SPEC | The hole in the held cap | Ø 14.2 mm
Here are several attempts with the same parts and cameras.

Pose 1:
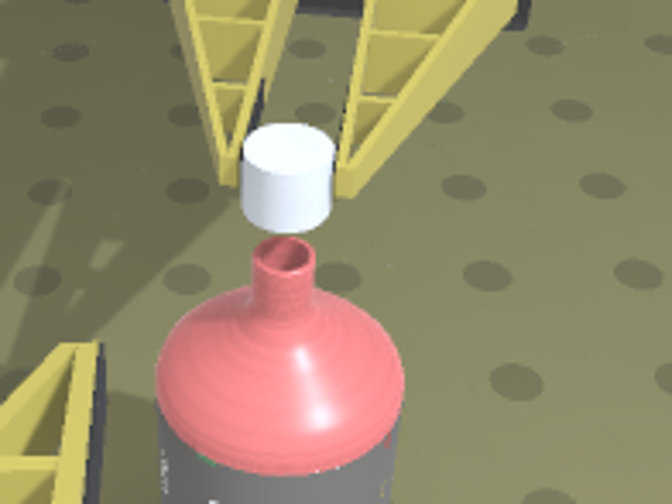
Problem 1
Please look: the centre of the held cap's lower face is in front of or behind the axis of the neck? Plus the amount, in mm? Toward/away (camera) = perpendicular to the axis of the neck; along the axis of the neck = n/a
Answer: 0.0 mm
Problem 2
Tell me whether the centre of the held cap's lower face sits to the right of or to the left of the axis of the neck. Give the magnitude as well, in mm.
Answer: 0.0 mm

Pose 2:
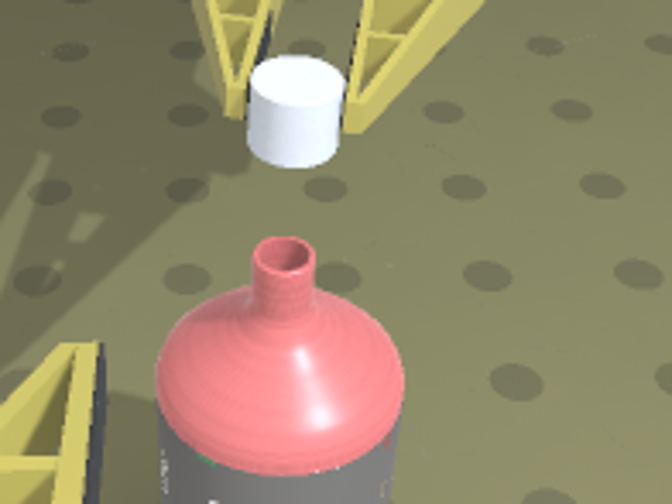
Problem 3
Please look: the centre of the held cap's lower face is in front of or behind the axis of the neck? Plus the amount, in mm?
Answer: Behind, 4.2 mm
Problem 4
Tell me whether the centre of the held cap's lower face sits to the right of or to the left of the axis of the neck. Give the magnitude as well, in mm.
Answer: Right, 0.6 mm

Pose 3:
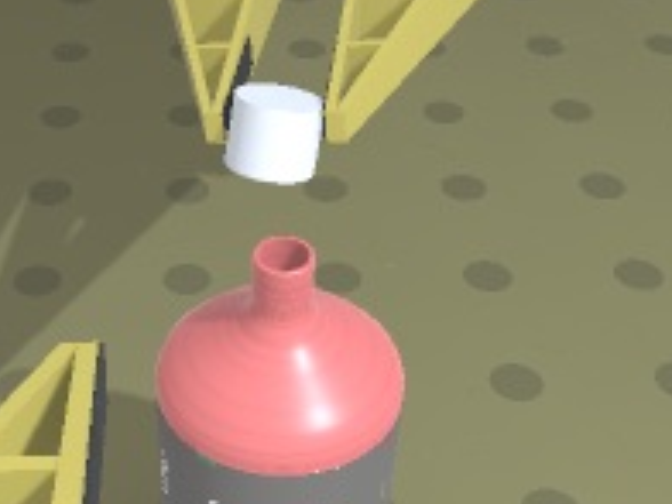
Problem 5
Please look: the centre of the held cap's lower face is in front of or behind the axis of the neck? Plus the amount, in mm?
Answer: Behind, 0.3 mm
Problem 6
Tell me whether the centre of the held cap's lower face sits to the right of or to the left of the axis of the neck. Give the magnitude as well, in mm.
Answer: Left, 3.6 mm

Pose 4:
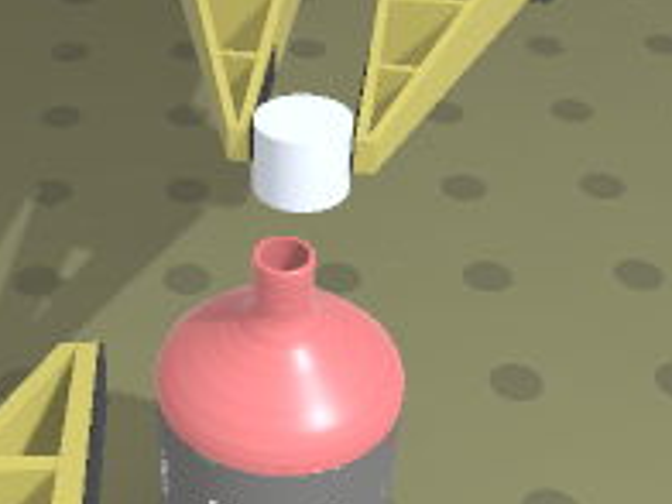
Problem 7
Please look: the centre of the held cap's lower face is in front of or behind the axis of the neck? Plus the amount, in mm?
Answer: In front, 14.5 mm
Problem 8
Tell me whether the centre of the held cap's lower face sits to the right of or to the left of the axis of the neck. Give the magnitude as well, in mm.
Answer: Right, 2.6 mm

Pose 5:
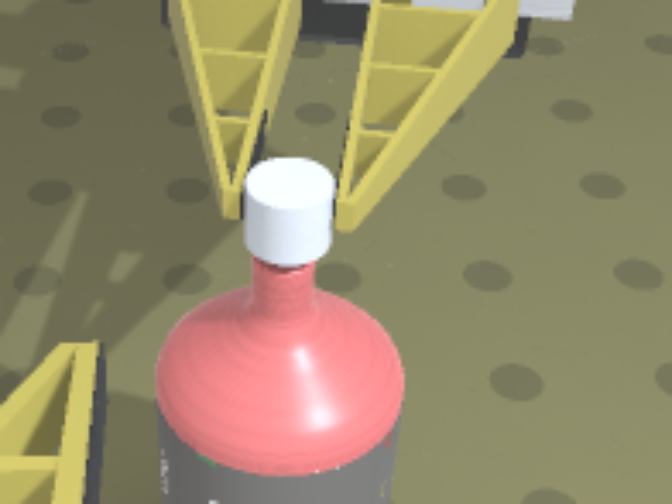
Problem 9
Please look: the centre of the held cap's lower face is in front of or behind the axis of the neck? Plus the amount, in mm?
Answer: In front, 0.1 mm
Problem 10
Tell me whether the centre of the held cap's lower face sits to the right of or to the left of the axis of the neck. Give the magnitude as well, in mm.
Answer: Right, 0.6 mm

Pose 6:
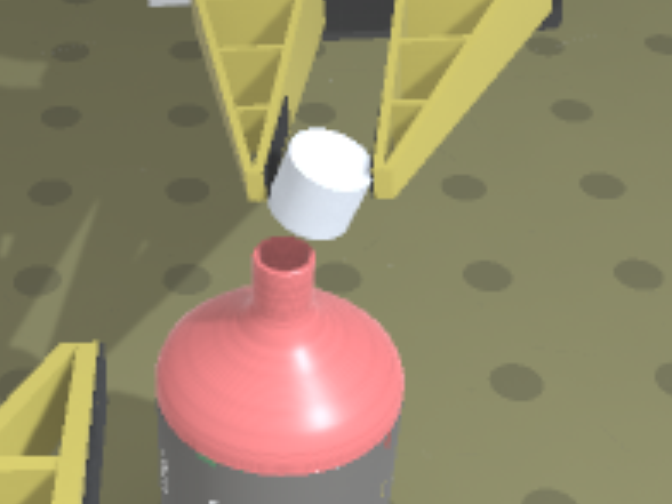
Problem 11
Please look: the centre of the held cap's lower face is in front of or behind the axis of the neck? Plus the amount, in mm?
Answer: Behind, 4.7 mm
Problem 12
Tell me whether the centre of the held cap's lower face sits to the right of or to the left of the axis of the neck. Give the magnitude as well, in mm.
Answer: Right, 4.4 mm

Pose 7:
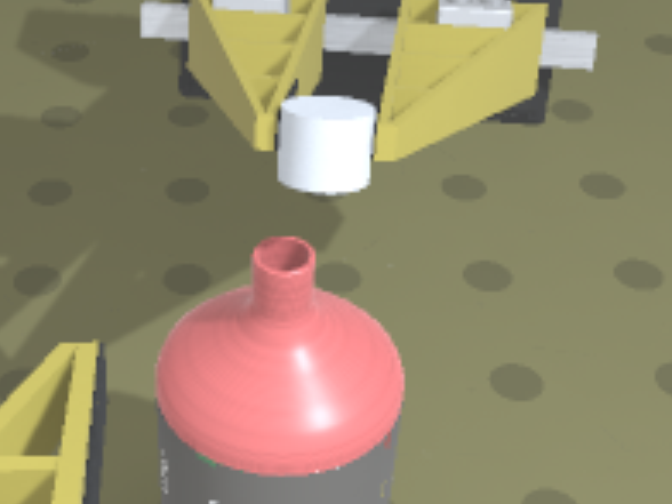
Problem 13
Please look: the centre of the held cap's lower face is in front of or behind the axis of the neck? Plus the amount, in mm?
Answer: In front, 4.3 mm
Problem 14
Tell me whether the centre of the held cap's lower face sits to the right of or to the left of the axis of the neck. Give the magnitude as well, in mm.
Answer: Right, 6.8 mm

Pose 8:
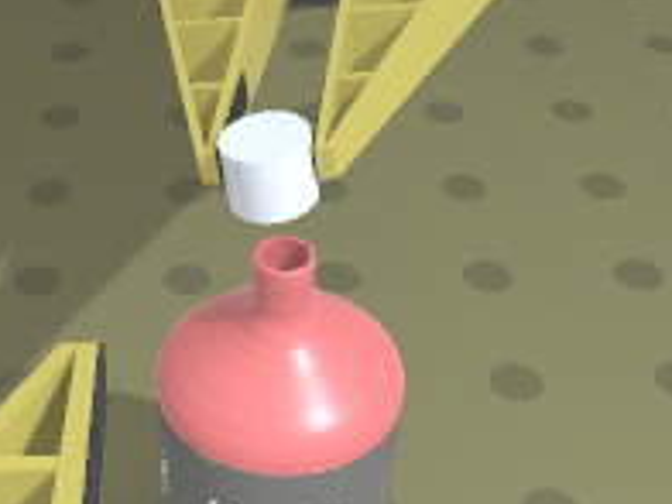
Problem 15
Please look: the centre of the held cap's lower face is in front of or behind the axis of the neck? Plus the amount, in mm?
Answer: In front, 4.1 mm
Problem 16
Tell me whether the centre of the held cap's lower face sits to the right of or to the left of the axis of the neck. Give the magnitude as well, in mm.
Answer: Left, 2.2 mm
